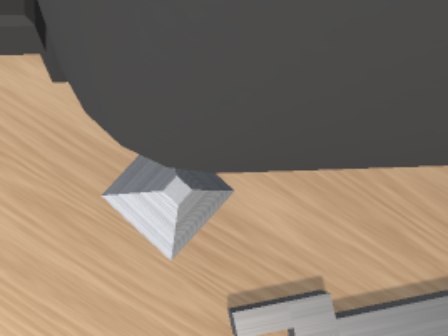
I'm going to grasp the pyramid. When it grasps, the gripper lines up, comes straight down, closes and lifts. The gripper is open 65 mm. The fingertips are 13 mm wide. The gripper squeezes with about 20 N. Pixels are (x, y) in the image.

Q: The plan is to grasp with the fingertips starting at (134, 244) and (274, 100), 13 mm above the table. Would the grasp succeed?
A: Yes.
